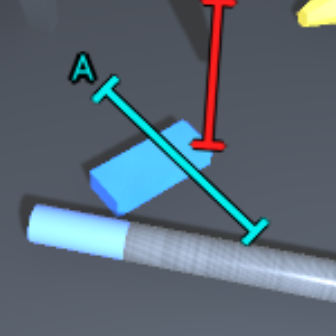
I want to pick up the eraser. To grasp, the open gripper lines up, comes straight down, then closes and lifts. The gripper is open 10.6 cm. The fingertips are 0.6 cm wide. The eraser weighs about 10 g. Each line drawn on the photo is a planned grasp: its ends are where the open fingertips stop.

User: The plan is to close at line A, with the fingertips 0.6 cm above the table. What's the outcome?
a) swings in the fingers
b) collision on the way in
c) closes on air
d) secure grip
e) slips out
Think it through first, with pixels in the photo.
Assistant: Open fingertips: [105, 89] and [255, 231]
Way in: clear.
The fingers overlap it by 0.6 cm from their tips.
Width at the pads: 2.0 cm
Once gripped, the pads press on it head-on.
Weight: about 10 g
Center of mass: [151, 167], 1.3 cm horizontally from the middle of where it's gripped
The pads can hold that.
Answer: d
